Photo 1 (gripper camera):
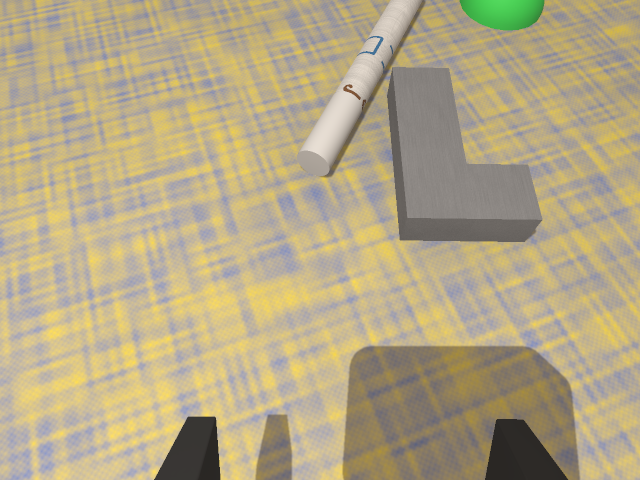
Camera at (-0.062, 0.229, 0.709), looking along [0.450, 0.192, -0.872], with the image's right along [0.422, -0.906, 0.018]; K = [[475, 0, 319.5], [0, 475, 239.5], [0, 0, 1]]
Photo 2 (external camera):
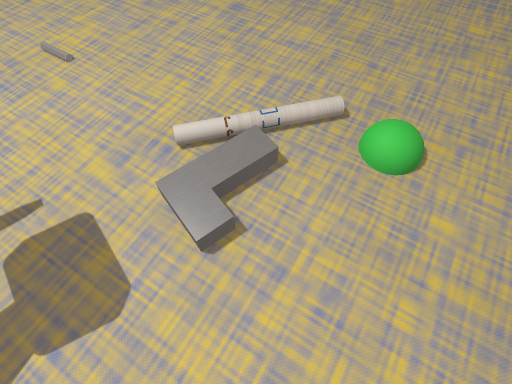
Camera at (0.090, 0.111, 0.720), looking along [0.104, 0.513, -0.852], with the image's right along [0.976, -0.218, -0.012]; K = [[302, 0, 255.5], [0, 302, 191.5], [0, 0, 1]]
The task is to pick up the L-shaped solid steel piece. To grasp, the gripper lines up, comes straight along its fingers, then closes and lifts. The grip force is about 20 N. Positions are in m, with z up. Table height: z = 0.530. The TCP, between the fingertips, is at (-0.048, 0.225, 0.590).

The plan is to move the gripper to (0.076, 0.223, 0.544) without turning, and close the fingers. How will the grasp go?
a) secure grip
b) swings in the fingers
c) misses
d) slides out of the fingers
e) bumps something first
a
